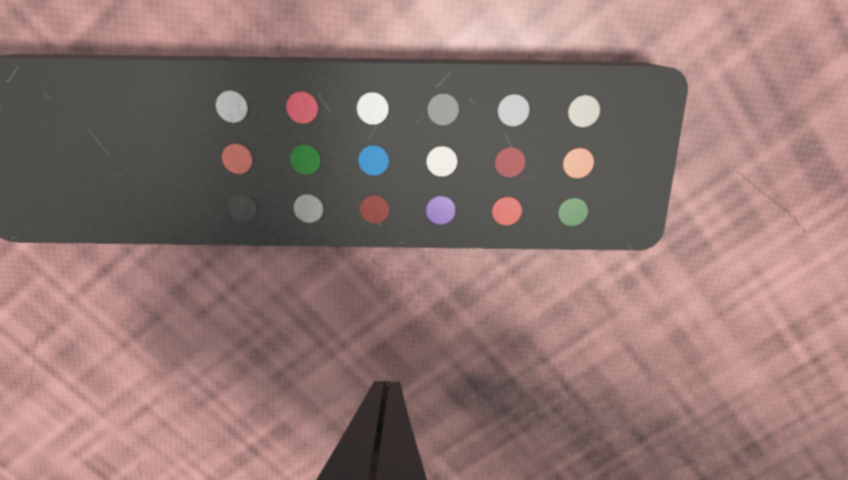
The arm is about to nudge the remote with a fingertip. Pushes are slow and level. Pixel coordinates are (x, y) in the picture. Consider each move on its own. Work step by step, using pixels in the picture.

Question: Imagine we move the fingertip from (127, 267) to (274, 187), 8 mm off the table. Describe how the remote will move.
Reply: Center of mass: (328, 151)
Looking along the push, its line passes 1 mm right of the center of mass.
The fingertip meets that side 61° from head-on, so it slides along it, and the force ends up left of the center of mass.
That turns it clockwise.
Answer: It slides, and turns clockwise by about 10° (seen from above).

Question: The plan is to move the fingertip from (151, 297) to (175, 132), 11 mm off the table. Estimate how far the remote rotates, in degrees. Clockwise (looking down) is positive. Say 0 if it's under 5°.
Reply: Center of mass: (328, 151)
Looking along the push, its line passes 37 mm left of the center of mass.
Pushing on the left turns it clockwise.
Answer: 19

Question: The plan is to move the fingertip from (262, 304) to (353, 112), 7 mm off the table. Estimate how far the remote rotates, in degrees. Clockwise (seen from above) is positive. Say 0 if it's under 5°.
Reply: Center of mass: (328, 151)
Looking along the push, its line passes 1 mm right of the center of mass.
That leaves almost no lever to turn it.
Answer: 0

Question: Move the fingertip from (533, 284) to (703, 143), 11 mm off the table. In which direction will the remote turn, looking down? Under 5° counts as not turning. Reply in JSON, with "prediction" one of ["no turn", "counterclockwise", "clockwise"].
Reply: Center of mass: (328, 151)
Looking along the push, its line passes 62 mm right of the center of mass.
Pushing on the right turns it counterclockwise.
Answer: {"prediction": "counterclockwise"}

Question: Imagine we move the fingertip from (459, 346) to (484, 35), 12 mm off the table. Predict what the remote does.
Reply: Center of mass: (328, 151)
Looking along the push, its line passes 36 mm right of the center of mass.
Pushing on the right turns it counterclockwise.
Answer: It slides, and turns counterclockwise by about 35° (seen from above).

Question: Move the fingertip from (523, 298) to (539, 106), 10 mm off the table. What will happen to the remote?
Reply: Center of mass: (328, 151)
Looking along the push, its line passes 51 mm right of the center of mass.
Pushing on the right turns it counterclockwise.
Answer: It slides, and turns counterclockwise by about 25° (seen from above).
